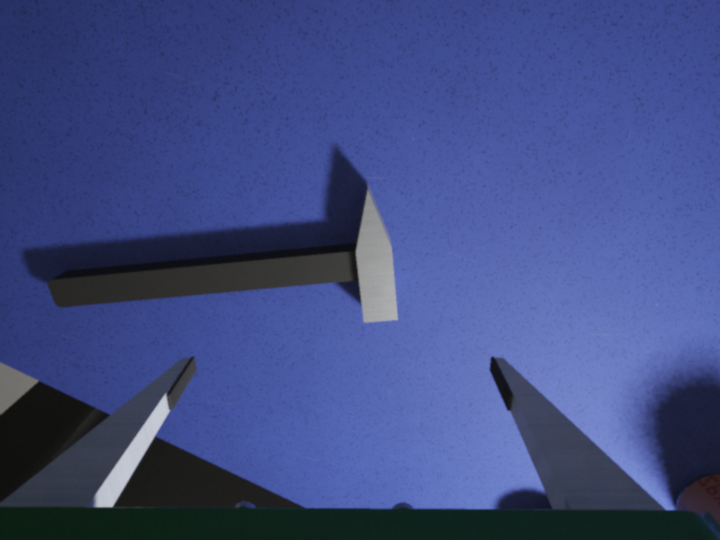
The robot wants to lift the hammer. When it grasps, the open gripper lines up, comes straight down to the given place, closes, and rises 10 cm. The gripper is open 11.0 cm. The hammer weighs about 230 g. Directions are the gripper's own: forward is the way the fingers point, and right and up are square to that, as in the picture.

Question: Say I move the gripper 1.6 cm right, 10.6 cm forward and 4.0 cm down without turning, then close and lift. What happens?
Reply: The fingers miss it, and close on air.

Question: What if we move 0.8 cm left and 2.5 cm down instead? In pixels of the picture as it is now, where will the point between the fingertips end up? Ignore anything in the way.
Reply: (324, 417)

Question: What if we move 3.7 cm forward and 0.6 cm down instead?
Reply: (346, 330)
